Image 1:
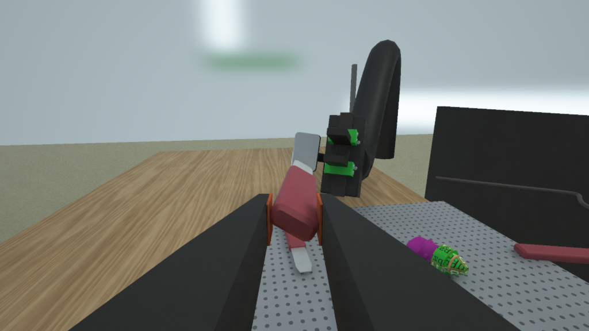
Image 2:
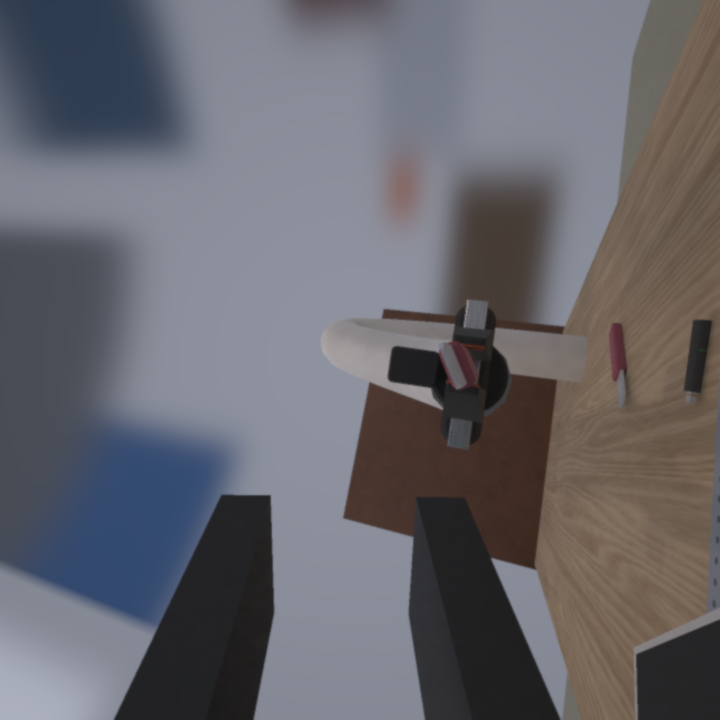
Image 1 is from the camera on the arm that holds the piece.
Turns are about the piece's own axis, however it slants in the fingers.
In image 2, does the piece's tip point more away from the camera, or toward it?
Toward
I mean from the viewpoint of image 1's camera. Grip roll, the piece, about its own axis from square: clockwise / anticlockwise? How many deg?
29.6 degrees clockwise
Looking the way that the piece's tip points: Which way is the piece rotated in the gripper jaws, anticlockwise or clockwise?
Clockwise
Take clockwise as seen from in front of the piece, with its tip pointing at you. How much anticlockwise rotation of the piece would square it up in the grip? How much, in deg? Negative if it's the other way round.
-29.6
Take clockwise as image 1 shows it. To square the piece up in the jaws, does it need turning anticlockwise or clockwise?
Anticlockwise
